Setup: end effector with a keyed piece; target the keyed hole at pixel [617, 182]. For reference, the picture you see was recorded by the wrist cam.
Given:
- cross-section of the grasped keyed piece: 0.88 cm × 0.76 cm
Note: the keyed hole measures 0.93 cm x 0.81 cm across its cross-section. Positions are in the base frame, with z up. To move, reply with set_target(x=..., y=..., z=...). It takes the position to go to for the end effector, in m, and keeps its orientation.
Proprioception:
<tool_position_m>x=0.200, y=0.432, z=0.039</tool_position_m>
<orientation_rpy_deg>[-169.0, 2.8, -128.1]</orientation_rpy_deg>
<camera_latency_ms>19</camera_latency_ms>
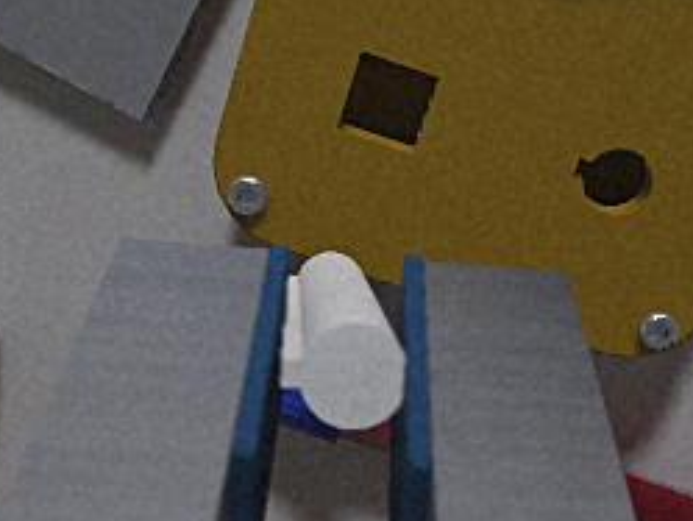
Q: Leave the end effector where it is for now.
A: set_target(x=0.200, y=0.432, z=0.039)
